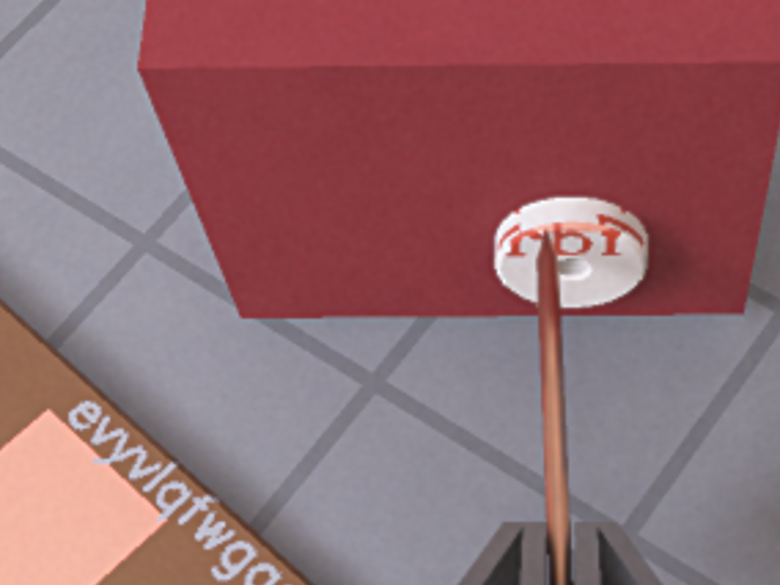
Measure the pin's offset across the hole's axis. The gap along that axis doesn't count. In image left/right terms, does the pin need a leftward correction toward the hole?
No
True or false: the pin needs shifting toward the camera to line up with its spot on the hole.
False
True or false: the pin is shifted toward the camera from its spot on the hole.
True
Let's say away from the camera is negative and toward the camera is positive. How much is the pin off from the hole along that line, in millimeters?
+6.1 mm
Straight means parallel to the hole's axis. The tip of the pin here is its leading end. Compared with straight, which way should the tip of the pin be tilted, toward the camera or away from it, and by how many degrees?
Away from the camera, 3.5°
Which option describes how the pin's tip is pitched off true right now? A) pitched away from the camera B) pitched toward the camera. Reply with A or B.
B
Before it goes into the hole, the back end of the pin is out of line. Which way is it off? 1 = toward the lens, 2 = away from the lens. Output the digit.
2
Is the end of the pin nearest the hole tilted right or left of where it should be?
left
